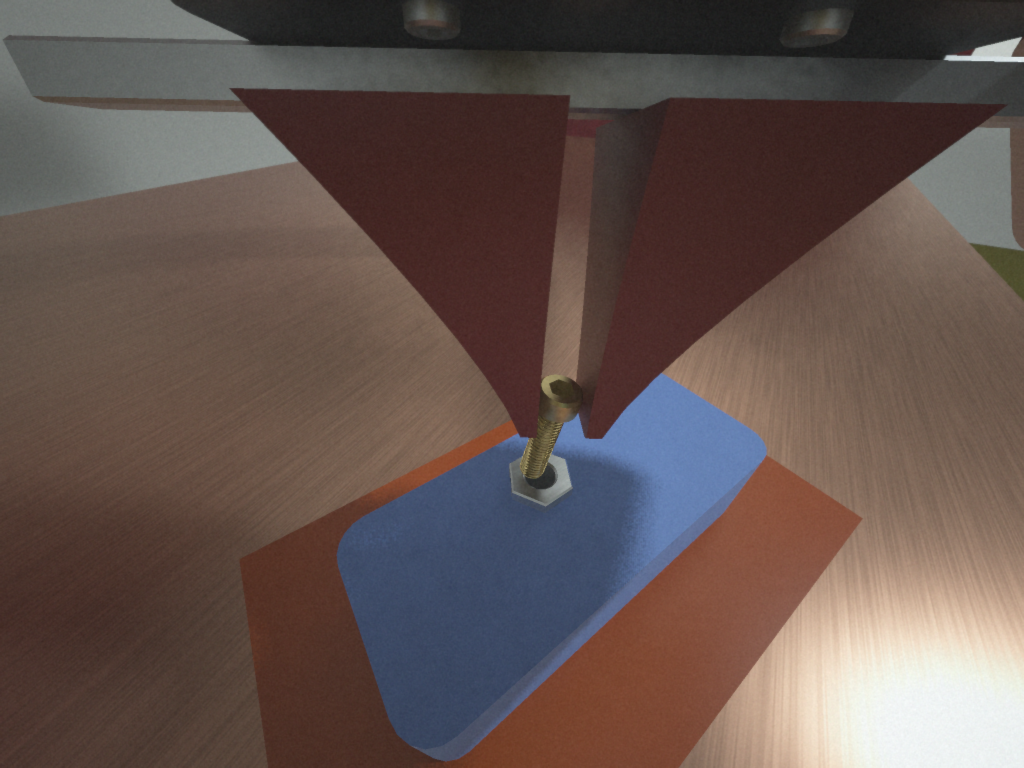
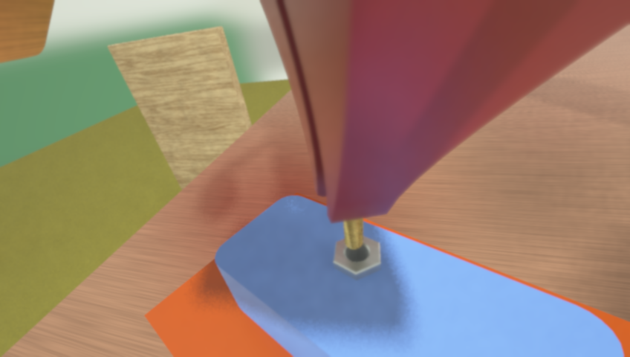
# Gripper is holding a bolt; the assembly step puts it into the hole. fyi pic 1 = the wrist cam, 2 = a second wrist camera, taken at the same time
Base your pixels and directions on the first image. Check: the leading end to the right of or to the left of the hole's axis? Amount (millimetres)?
Left, 2 mm
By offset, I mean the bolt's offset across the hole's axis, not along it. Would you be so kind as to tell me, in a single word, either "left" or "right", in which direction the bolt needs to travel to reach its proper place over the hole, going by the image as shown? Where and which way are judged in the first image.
right
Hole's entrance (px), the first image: (540, 474)
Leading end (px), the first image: (531, 468)
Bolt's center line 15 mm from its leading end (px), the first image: (546, 428)
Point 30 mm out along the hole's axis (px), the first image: (549, 381)
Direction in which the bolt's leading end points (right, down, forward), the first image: [-0.18, 0.73, 0.66]
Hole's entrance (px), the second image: (356, 251)
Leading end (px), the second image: (353, 241)
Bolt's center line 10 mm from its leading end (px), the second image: (353, 222)
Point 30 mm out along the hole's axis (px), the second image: (349, 173)
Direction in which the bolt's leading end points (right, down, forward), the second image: [0.11, 0.72, 0.69]
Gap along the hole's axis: 2 mm
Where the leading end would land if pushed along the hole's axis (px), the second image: (354, 246)
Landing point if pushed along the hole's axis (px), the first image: (531, 474)
